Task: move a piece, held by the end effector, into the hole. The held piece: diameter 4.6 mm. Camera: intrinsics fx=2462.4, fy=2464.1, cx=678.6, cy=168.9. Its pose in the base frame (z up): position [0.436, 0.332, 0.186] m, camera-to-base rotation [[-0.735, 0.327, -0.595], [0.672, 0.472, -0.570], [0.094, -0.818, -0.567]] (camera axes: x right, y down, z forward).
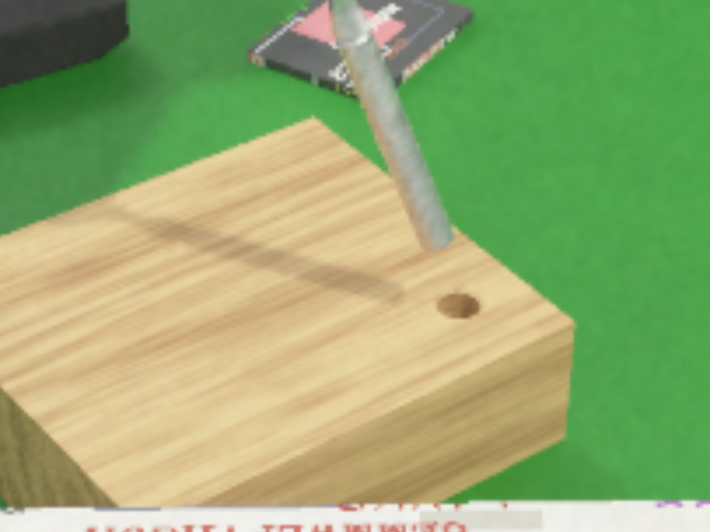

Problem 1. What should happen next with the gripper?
Tilt the piece's top 21 deg right, pivoting on its bottom. Move the piece 3.0 mm right and 2.1 mm farther from the camera. Then push it straight in.
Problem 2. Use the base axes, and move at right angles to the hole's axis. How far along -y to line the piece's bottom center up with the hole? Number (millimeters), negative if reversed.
-0.3
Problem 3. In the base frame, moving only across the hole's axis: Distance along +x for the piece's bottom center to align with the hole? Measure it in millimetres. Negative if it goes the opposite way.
-3.7
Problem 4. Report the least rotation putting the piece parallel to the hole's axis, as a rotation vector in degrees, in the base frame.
[-14, -15, 0]
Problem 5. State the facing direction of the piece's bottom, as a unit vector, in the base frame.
[-0.26, 0.25, -0.93]
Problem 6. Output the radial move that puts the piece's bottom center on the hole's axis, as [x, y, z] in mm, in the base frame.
[-3.7, 0.3, 0.0]
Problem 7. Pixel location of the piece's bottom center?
(438, 242)
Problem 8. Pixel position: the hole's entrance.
(459, 303)
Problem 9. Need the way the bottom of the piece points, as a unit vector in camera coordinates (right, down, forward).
[0.27, 0.80, 0.54]
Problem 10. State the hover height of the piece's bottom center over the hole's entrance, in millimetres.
11.2 mm
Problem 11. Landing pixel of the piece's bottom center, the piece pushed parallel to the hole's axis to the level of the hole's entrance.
(435, 312)
